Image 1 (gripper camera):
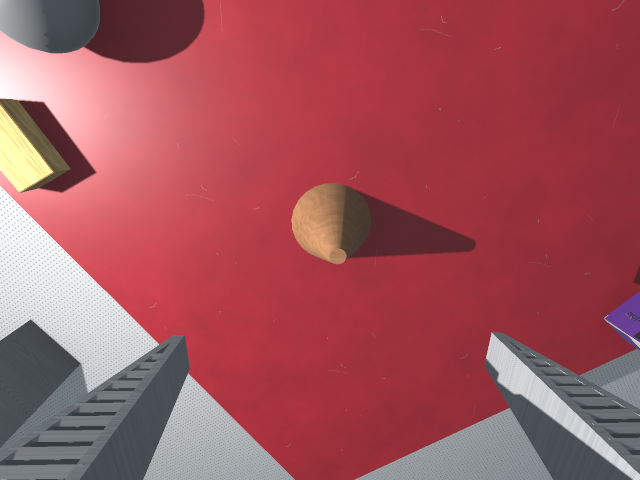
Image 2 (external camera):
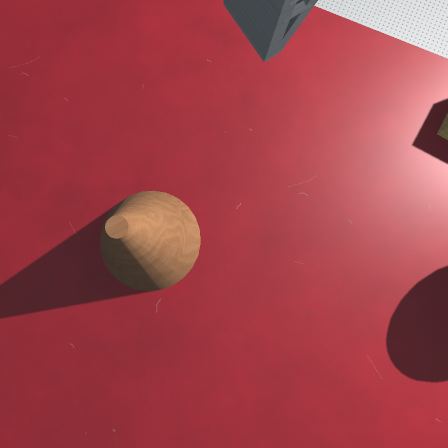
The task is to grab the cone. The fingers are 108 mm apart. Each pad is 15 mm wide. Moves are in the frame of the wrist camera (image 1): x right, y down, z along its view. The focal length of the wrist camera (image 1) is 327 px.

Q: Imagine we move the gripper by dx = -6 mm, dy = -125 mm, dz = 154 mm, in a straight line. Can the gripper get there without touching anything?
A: Yes
